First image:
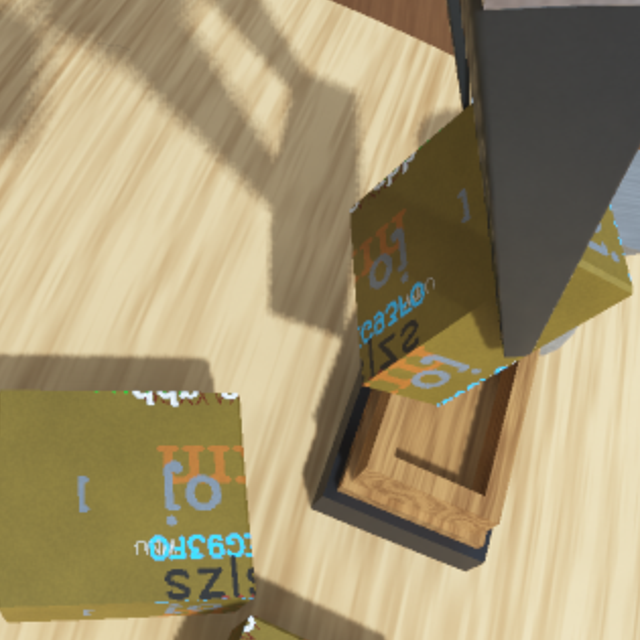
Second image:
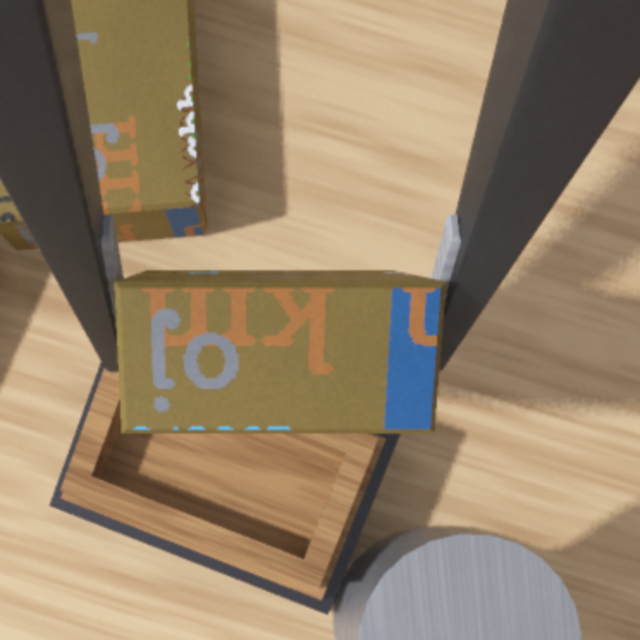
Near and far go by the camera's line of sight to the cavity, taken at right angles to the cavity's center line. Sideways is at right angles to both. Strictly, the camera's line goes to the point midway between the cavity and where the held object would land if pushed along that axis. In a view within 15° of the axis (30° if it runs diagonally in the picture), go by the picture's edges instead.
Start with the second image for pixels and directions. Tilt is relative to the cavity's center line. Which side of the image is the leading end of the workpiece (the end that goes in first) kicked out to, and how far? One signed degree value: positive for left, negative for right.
3.0°

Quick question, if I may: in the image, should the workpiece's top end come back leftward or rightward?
It should come back 3.0° leftward.

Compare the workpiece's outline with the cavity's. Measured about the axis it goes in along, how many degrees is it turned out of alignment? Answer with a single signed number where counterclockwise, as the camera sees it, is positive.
+20.8 degrees

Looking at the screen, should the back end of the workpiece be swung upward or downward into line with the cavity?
upward

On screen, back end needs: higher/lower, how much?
Higher, 17.0°

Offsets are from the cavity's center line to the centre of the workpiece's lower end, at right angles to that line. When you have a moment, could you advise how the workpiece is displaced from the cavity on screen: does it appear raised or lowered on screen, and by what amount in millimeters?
Raised, 25.0 mm

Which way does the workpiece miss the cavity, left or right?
right

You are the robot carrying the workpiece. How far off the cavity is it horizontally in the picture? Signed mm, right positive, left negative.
+11.4 mm

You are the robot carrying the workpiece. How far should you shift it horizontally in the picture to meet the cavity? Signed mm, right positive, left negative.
-11.4 mm
